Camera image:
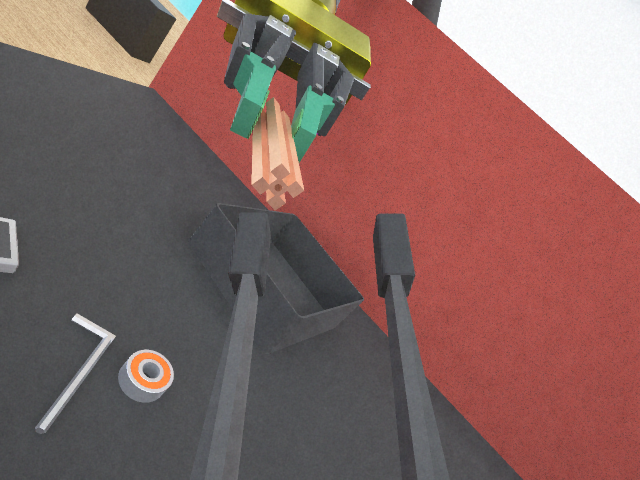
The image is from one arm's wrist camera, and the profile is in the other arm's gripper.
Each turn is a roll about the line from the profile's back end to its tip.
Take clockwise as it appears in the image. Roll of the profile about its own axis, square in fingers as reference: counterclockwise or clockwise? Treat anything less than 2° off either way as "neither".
Clockwise

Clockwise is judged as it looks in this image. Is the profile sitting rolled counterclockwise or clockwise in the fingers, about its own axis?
Clockwise

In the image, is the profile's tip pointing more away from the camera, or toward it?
Toward

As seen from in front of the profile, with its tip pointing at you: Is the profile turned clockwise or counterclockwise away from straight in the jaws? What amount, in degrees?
27° clockwise
